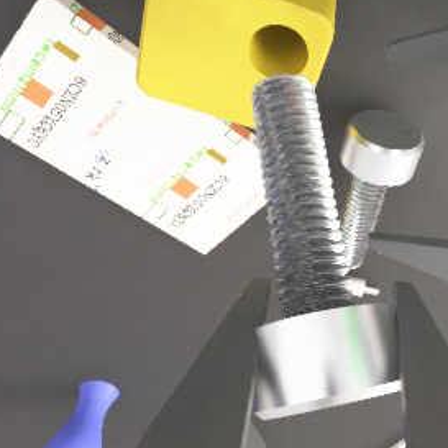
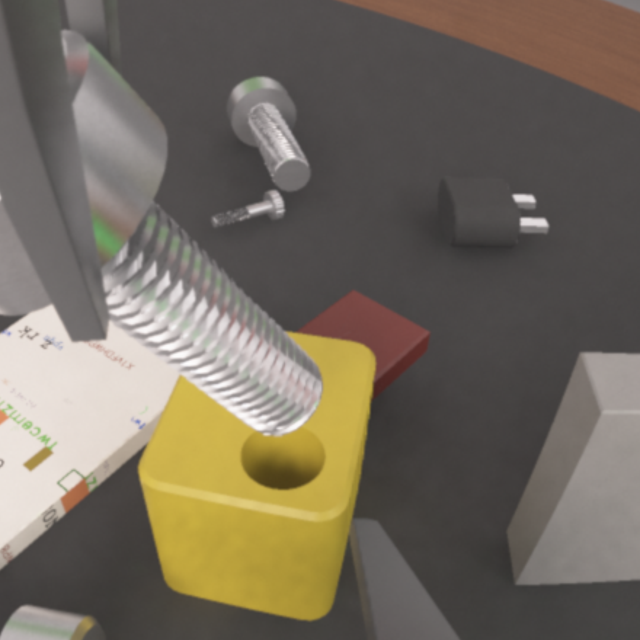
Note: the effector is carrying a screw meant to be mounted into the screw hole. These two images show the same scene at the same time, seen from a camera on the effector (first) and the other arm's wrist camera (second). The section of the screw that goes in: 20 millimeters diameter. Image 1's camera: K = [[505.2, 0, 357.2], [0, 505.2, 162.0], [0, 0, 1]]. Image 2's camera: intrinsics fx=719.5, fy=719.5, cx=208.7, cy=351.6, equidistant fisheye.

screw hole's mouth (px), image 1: (278, 53)
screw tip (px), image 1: (282, 90)
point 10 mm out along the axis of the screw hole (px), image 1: (275, 65)
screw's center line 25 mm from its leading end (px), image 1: (294, 162)
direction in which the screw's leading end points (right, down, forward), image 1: [-0.20, -0.90, 0.39]
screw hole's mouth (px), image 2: (282, 455)
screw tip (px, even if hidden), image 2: (283, 395)
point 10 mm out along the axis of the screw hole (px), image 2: (283, 429)
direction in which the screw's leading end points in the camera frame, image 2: [0.54, 0.44, 0.72]
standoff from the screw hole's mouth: 26.3 mm
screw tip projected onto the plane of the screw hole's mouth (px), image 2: (282, 469)
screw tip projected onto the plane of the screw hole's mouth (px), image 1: (290, 54)

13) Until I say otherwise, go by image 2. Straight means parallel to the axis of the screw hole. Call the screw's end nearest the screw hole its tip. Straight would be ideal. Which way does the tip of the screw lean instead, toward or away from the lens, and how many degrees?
Away from the lens, 17°

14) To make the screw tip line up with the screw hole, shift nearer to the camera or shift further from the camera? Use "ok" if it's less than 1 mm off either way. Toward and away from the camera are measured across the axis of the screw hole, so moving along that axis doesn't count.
further
